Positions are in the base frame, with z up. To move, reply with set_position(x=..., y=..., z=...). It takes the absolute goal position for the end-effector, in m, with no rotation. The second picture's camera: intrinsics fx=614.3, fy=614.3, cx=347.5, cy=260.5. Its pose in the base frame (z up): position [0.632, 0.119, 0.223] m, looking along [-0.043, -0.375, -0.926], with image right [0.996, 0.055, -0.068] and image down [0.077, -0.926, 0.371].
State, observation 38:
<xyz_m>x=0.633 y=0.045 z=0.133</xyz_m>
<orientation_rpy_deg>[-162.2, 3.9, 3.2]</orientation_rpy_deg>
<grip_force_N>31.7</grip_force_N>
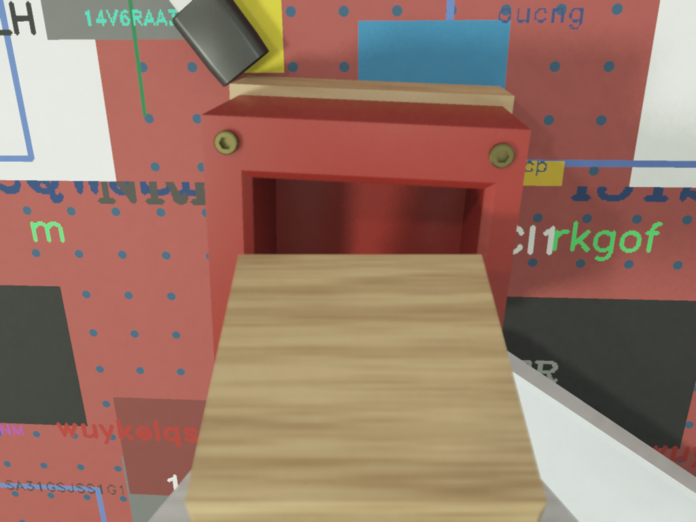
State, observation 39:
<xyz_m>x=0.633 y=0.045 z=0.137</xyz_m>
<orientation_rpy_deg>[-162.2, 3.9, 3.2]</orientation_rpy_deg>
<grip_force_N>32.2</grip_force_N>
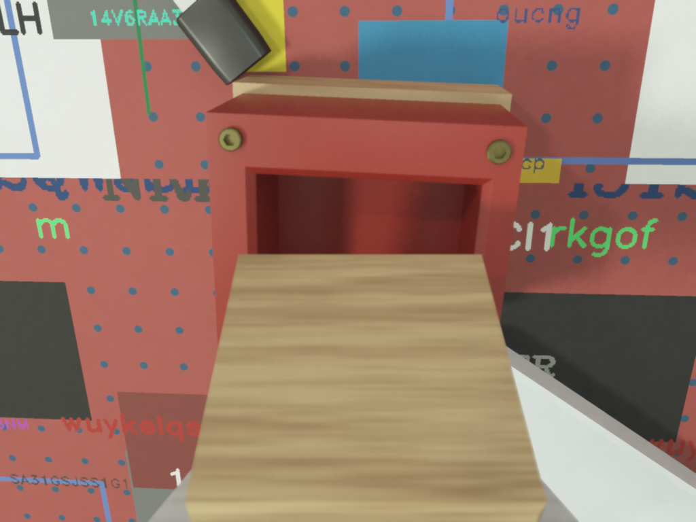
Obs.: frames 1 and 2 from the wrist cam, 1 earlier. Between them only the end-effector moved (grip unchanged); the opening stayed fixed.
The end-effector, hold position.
set_position(x=0.633, y=0.045, z=0.137)

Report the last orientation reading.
[-162.2, 3.9, 3.2]

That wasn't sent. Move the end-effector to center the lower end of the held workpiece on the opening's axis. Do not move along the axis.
set_position(x=0.633, y=0.052, z=0.137)
